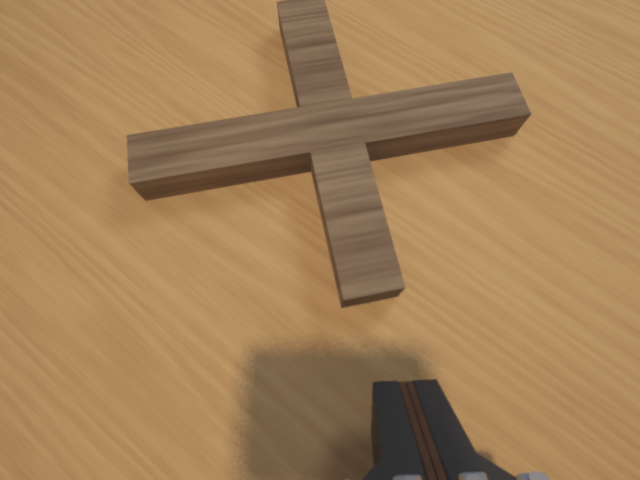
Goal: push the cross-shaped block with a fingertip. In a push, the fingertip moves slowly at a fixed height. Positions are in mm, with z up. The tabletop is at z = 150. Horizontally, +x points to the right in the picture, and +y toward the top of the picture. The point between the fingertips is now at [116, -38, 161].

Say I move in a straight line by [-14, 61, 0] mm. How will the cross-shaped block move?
It slides along with almost no turn.
